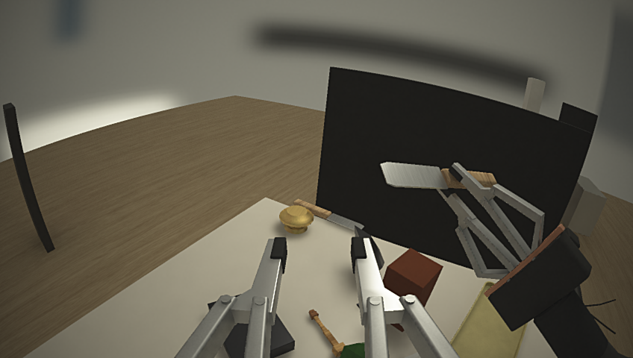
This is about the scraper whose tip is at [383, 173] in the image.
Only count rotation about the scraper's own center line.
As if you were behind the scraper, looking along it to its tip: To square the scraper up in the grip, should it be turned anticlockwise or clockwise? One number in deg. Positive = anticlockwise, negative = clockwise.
-10.6

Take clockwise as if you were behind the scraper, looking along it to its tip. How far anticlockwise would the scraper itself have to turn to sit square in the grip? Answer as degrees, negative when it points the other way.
-10.6
